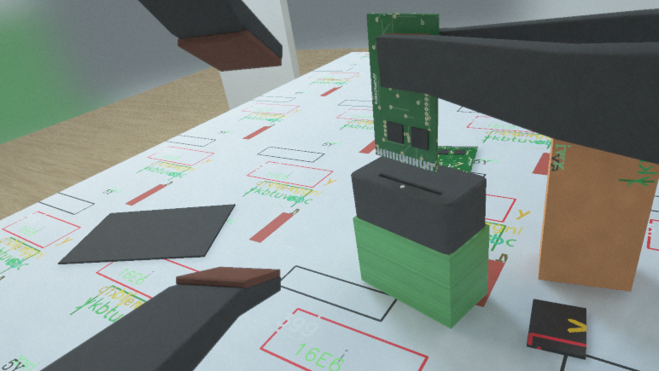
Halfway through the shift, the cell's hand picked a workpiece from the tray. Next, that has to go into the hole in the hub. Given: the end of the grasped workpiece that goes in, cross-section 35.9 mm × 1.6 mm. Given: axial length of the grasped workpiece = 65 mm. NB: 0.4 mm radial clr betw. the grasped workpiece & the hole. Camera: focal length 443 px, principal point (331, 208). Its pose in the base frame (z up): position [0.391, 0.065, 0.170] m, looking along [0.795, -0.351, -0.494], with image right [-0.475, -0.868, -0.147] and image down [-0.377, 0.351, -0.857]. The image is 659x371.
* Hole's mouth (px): (408, 183)
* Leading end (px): (404, 162)
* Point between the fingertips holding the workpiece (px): (390, 58)
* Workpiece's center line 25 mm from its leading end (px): (403, 110)
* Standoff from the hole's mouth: 9.4 mm
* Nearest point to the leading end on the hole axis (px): (407, 165)
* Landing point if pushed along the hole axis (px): (406, 180)
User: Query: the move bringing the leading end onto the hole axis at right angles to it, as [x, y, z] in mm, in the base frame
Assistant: [-3.2, 0.9, 0.0]
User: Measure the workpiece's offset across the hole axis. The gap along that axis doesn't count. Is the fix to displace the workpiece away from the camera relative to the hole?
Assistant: No
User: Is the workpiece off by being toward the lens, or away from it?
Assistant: Away from the lens, 3.2 mm.
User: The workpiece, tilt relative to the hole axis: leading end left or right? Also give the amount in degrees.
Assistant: 2° left
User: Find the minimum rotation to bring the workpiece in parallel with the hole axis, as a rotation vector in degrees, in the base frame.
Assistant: [-2, 1, 0]
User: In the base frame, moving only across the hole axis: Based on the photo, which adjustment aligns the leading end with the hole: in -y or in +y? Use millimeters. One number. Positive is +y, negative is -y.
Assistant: 0.9
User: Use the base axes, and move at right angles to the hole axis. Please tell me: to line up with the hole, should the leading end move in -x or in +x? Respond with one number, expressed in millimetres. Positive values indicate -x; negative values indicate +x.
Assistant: 3.2
